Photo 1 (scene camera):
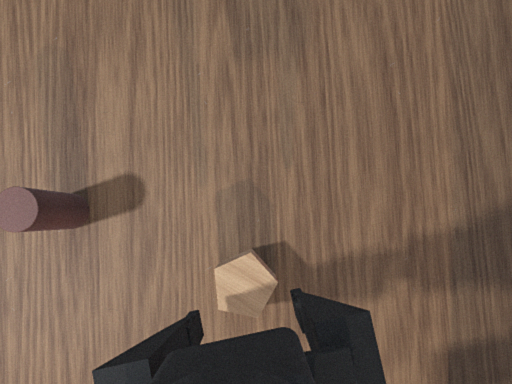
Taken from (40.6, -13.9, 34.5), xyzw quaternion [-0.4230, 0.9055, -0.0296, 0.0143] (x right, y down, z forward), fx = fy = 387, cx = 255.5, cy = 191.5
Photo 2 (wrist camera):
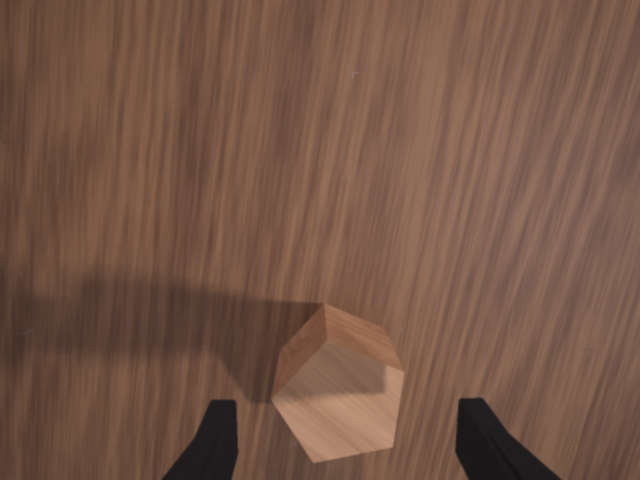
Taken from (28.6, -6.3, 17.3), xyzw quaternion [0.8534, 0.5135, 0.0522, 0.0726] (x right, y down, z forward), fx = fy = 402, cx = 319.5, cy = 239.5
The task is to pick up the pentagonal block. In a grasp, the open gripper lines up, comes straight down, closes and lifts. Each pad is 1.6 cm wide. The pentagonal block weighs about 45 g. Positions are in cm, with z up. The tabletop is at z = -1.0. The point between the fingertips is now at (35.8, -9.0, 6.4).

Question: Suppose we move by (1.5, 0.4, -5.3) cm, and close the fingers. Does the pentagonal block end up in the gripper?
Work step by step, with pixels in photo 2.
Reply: Open fingertips: (285, 373) and (435, 372)
Their height above the table: 2.1 cm
Way in: a finger hits the pentagonal block at (271, 399).
Answer: No.

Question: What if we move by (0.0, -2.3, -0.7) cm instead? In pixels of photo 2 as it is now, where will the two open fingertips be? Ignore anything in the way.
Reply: (180, 444) and (385, 442)

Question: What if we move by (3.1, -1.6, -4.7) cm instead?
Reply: (262, 430) and (414, 429)

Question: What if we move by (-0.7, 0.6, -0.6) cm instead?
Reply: (246, 391) and (457, 390)

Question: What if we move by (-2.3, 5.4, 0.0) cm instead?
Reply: (364, 279) and (596, 278)

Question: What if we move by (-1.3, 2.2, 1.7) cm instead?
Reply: (275, 392) and (538, 390)

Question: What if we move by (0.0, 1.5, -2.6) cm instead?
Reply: (288, 363) and (469, 362)
